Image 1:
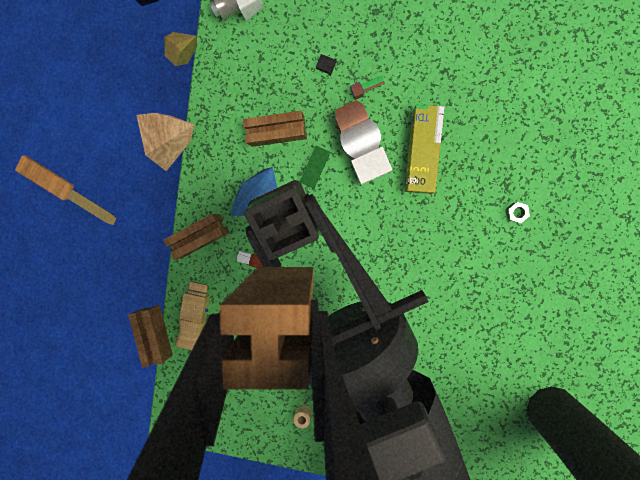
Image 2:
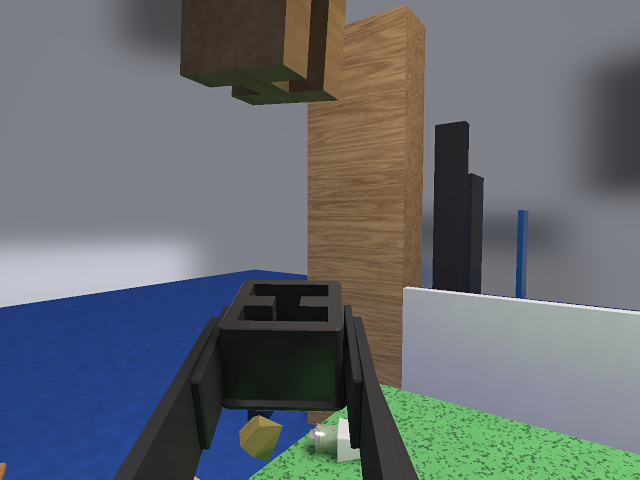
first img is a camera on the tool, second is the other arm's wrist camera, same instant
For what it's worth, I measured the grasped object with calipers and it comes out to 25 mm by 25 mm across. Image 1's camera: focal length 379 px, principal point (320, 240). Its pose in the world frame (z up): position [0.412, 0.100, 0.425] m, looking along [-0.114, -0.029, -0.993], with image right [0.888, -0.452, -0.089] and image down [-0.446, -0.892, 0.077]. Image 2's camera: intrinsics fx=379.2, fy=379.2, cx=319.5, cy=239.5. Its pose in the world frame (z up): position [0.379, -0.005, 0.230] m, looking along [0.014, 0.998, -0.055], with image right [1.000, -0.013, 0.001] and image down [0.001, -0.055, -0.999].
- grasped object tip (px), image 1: (285, 294)
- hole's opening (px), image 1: (281, 225)
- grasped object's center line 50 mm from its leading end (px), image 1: (270, 332)
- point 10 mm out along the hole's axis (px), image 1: (280, 229)
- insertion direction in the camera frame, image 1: [-0.01, -0.29, 0.96]
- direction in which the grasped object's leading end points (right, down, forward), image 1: [0.00, -0.10, 1.00]
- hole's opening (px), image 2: (287, 300)
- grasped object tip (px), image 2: (265, 88)
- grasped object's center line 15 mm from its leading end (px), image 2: (268, 17)
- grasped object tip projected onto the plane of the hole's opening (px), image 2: (274, 330)
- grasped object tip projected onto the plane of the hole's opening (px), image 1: (293, 252)
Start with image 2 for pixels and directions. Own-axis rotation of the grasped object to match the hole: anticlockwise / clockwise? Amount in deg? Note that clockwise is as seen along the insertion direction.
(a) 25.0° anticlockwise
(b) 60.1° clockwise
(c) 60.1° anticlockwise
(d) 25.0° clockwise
a
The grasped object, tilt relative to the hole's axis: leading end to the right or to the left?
left
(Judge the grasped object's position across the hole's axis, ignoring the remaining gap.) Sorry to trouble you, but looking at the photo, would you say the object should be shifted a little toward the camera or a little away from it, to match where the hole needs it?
away
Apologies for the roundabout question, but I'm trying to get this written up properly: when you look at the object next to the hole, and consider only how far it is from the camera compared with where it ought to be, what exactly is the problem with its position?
It's too close to the camera
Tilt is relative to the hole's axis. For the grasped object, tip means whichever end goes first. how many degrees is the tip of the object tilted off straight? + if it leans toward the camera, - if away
+9.7°
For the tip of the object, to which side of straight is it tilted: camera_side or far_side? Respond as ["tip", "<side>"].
["tip", "camera_side"]
